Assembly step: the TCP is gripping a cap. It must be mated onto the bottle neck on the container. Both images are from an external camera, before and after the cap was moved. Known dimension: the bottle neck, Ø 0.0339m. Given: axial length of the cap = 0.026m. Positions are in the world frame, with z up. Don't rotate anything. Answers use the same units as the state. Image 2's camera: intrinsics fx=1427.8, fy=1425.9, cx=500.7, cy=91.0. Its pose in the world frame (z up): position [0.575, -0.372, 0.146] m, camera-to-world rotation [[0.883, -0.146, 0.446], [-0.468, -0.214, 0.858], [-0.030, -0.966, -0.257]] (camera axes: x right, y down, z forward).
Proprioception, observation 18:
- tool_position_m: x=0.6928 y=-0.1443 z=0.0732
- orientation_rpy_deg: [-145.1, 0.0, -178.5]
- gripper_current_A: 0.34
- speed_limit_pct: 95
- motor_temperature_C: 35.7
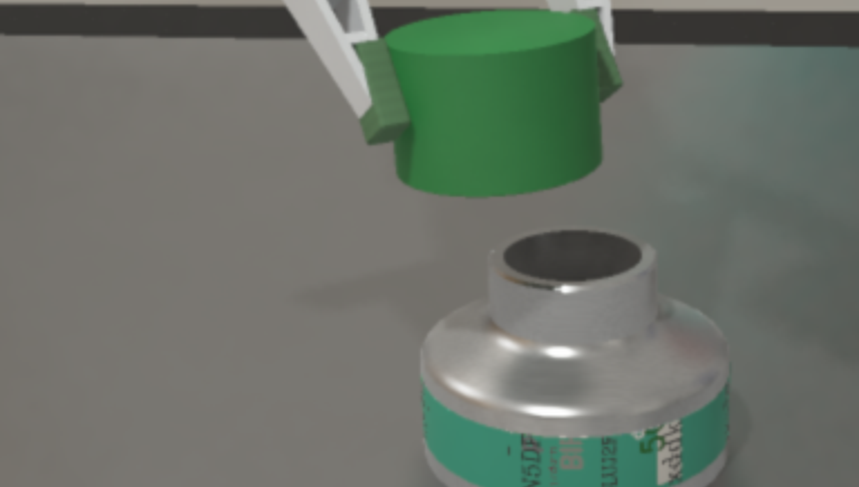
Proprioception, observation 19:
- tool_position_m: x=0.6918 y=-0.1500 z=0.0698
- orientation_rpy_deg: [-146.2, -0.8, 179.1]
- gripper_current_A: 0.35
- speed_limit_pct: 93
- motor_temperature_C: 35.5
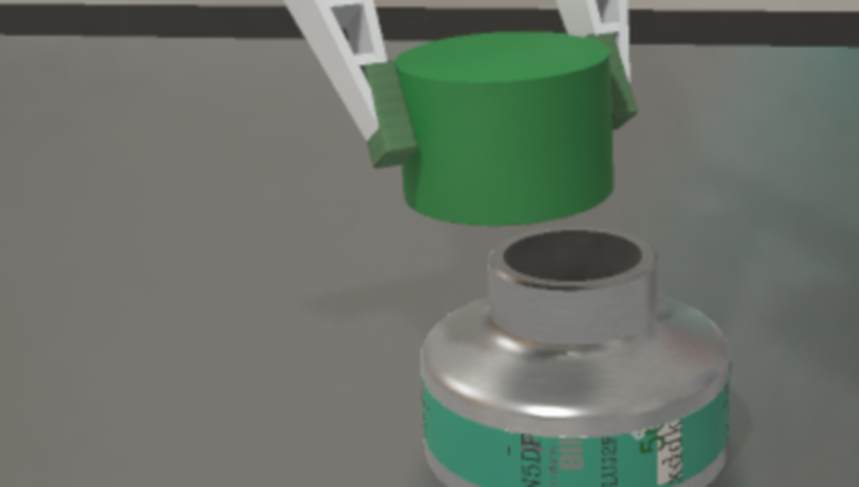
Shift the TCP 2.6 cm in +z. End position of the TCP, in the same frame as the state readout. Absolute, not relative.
x=0.6918 y=-0.1500 z=0.0958
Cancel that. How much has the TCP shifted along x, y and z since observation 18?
x=-0.0010 y=-0.0057 z=-0.0034
